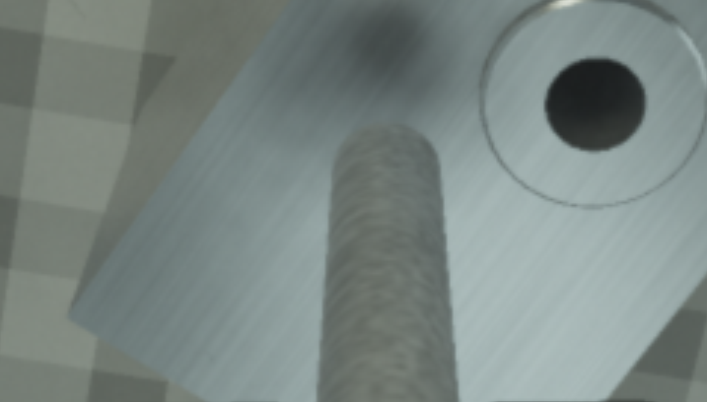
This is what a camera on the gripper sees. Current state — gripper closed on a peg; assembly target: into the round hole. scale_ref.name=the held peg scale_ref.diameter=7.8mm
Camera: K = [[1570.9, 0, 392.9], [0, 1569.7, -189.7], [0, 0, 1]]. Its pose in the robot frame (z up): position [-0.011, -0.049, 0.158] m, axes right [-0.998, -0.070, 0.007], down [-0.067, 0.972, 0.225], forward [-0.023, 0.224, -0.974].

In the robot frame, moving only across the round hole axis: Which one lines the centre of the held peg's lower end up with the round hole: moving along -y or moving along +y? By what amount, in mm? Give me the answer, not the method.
-y, 1.3 mm
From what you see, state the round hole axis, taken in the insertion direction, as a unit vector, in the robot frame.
[0.00, 0.00, -1.00]
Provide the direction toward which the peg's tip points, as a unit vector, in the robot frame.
[0.00, 0.00, -1.00]
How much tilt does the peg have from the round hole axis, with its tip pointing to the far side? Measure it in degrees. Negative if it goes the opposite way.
0.0
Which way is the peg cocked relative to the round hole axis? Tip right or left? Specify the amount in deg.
0.0 degrees
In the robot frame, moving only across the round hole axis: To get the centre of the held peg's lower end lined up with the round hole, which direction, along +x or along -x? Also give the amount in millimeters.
-x, 16.4 mm
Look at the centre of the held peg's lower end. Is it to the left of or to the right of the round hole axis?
left
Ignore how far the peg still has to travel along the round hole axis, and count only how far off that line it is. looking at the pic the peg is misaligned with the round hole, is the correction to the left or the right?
to the right
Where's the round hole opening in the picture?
x=595, y=104
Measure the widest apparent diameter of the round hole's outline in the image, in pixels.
102 px
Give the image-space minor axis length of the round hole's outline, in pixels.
94 px
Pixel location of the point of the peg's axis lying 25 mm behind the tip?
x=387, y=363
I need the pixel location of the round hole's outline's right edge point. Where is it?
x=646, y=96
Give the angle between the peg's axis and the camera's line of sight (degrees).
25.8 degrees
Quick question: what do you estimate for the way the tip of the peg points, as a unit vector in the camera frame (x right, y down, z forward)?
[-0.01, -0.23, 0.97]
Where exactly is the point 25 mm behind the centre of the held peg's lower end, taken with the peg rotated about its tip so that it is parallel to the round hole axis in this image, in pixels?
x=387, y=363
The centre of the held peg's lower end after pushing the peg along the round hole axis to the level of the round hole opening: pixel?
x=386, y=106
